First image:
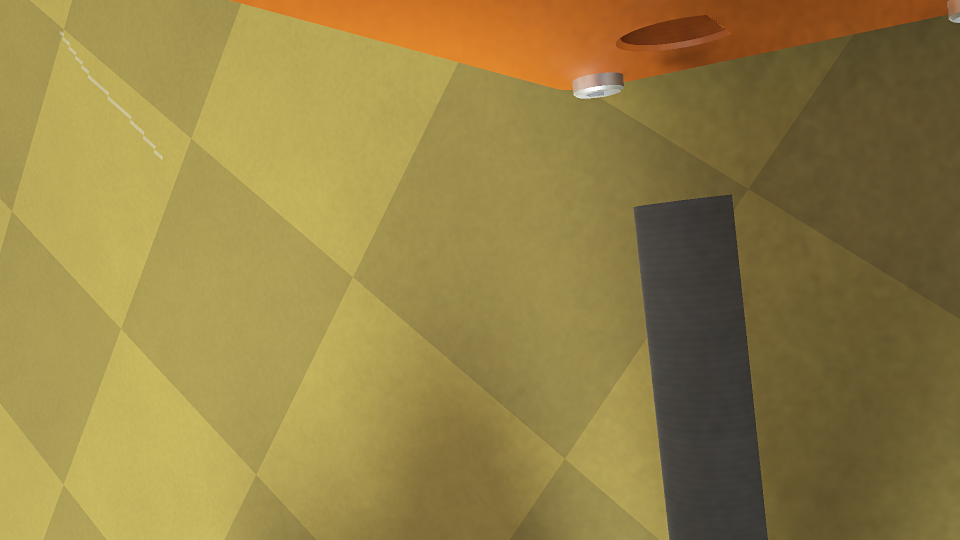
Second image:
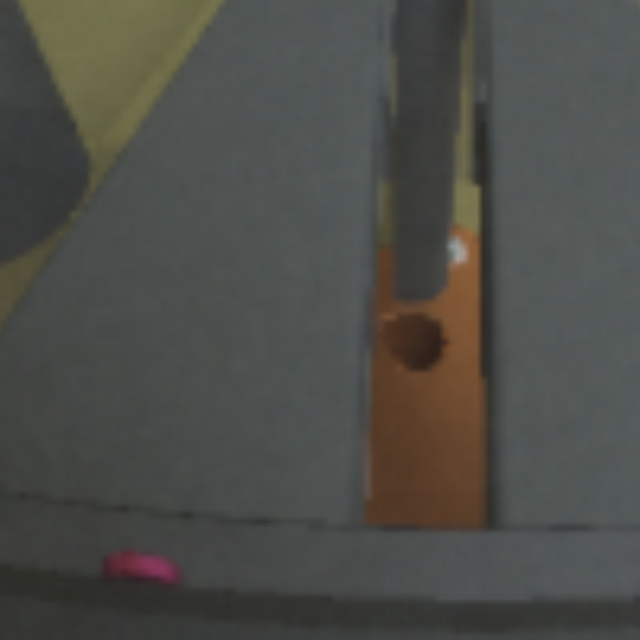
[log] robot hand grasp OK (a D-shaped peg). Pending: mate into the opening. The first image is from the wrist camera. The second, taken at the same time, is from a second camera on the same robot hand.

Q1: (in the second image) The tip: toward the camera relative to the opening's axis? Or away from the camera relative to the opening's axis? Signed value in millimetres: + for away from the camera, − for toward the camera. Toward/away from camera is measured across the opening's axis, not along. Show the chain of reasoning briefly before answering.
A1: The second image: tip at x=413, y=274, opening at x=410, y=340
The first image: tip at x=687, y=200, opening at x=680, y=34
Let g be the gap along the axis, d the offset away from the second image's camera, and s the offset to the right in the second image
s ≈ -0.1 mm
In the second image it looks 8.6 mm out along the axis: 0.47 g + 0.88 d = 8.6
In the first image it looks 13.3 mm out along the axis: 0.98 g + 0.21 d - 0.06 s = 13.3
Solving: g = 13.0 mm, d = 2.9 mm
Answer: 2.9

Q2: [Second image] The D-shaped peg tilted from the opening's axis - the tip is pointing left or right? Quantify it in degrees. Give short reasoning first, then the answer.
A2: Tip at x=413, y=274
50 mm back along its center line: x=422, y=31
If it were straight, that would be at x=425, y=30
The difference has a component of 3.1 px left
At about 9.85 px/mm, that's 3.1 / 9.85 = 0.3 mm
Its rear end leans asin(0.3 / 50) = 0° that way
Answer: 0°

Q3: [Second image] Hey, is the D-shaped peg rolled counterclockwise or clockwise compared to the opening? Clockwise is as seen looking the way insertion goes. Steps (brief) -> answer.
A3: Across its tip, its midline runs from x=385, y=274 to x=441, y=275
Matched to the opening, that would run from x=388, y=285 to x=437, y=264
So it's rolled about 30° clockwise
Answer: Clockwise
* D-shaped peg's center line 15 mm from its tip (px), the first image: x=706, y=378
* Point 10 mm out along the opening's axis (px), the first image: x=692, y=161
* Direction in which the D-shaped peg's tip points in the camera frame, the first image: [-0.12, -0.99, -0.03]
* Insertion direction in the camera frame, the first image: [-0.11, -0.99, -0.04]
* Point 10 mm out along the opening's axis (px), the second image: x=412, y=304
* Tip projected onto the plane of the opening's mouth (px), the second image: x=411, y=322
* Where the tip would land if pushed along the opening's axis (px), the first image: x=671, y=43
